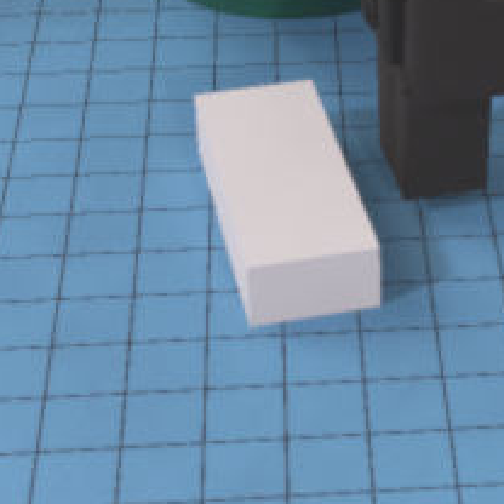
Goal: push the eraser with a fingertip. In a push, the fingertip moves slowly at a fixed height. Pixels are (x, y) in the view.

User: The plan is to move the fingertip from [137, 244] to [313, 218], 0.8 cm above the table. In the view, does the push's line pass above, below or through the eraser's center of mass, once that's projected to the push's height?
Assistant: Below it

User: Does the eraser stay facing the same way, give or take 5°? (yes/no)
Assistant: no
